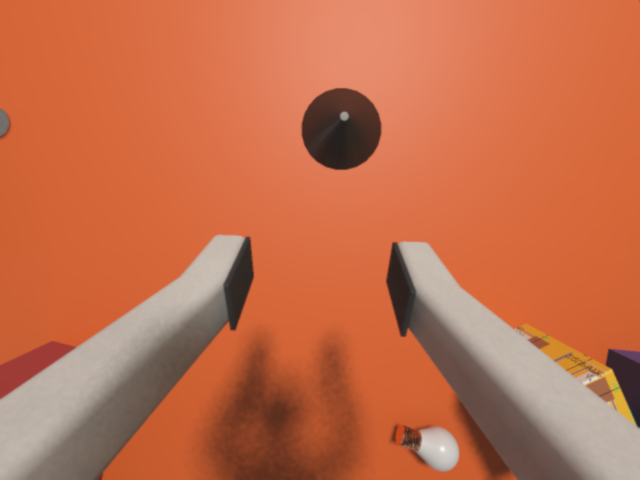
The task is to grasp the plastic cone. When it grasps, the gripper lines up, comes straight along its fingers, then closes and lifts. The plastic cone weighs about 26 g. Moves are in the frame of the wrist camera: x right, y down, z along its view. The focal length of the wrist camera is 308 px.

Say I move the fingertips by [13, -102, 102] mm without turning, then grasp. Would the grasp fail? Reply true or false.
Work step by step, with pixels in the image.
Open fingertips: [308, 84] and [372, 86]
Their height above the table: 28 mm
Way in: clear.
Between the pads: nothing. They close 5 mm to the side of it.
Answer: true
